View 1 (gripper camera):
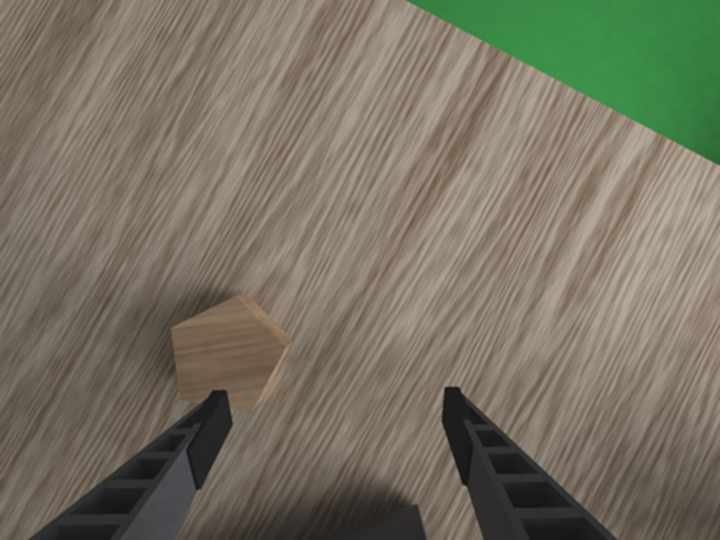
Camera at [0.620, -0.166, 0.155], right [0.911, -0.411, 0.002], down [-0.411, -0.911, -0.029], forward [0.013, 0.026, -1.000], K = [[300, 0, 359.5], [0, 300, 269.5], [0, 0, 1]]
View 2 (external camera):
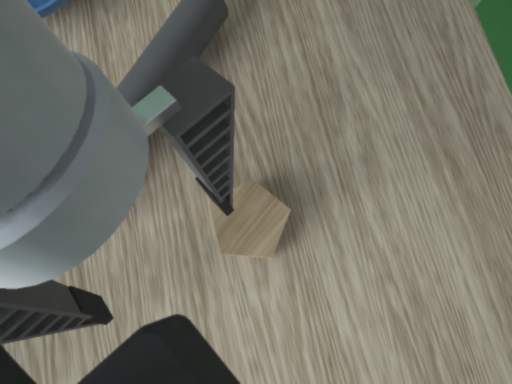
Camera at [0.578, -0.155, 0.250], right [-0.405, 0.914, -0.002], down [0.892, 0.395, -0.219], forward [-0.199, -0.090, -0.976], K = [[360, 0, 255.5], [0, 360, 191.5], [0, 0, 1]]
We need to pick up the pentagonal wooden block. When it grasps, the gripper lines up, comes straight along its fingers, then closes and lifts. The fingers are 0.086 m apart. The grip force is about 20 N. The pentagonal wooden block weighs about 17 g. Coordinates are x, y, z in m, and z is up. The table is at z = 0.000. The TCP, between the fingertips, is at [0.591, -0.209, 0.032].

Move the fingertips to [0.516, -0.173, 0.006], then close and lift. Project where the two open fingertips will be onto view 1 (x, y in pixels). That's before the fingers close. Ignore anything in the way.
[83, 380] and [259, 377]

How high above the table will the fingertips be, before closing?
0.006 m

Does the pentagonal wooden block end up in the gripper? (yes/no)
no
